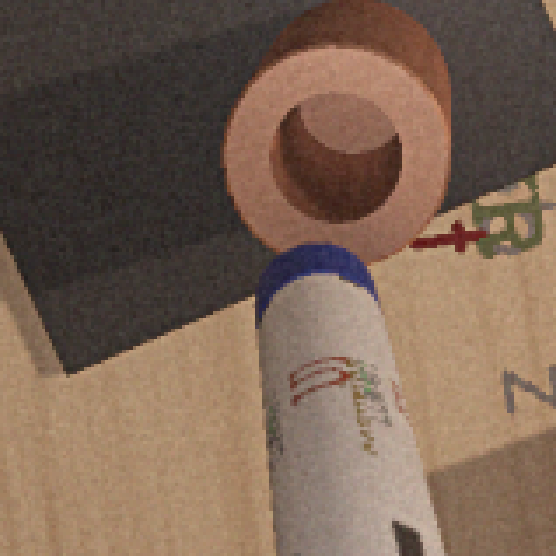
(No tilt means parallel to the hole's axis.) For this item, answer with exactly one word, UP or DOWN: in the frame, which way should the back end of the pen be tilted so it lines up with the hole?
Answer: UP
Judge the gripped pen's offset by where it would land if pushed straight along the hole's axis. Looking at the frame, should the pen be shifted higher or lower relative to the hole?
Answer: Higher
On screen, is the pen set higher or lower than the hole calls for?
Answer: lower
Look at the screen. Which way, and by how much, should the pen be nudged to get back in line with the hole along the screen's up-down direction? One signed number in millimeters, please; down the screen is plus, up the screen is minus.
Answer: -11 mm
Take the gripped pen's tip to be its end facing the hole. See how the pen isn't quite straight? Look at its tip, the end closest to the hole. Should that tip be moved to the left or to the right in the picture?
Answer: Right
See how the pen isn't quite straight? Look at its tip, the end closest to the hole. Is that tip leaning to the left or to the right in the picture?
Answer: Left
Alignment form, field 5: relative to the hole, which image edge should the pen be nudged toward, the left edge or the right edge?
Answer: Right edge
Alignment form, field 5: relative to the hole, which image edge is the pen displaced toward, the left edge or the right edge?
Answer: Left edge
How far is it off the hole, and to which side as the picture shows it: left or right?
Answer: 2 mm to the left
